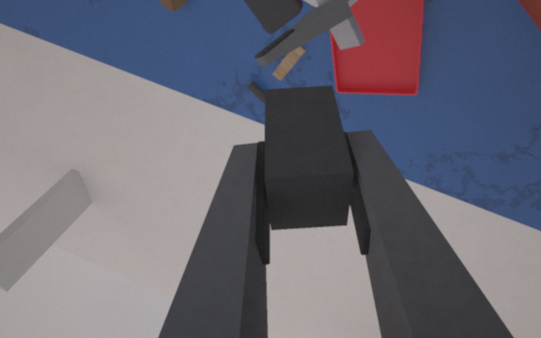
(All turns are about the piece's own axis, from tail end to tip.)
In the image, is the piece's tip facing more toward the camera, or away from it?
away

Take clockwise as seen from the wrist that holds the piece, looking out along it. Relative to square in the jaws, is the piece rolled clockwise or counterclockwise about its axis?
clockwise
